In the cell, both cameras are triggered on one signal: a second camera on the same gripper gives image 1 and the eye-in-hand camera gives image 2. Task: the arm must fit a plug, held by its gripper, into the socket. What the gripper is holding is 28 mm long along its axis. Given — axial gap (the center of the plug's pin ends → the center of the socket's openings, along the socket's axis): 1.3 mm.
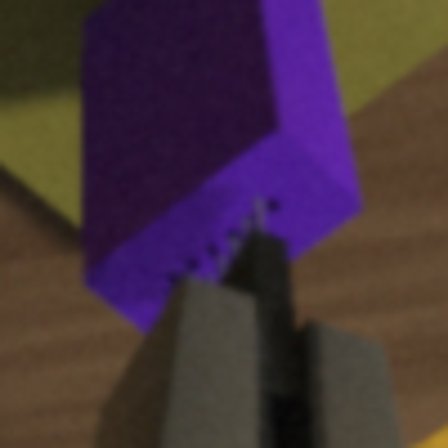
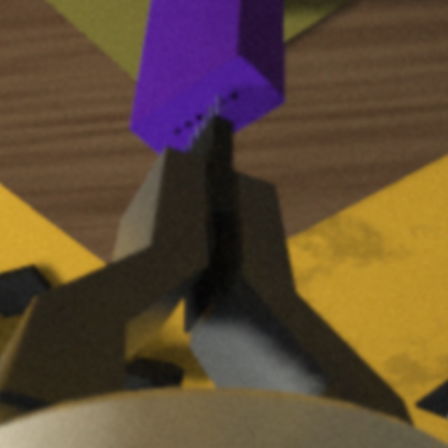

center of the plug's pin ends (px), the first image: [227, 248]
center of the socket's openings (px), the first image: [220, 243]
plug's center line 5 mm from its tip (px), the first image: [229, 282]
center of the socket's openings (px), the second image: [206, 114]
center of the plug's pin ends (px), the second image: [202, 121]
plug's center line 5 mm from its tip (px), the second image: [201, 141]
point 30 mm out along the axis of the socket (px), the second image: [195, 246]
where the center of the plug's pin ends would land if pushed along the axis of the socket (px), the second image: [202, 116]
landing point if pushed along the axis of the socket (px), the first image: [226, 239]
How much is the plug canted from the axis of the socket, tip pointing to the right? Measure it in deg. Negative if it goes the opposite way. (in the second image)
-1.6
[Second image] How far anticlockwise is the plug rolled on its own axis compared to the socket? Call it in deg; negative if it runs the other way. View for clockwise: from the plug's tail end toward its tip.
22.8
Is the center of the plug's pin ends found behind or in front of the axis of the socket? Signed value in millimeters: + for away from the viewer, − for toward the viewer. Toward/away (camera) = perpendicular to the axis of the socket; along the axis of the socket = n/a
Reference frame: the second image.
0
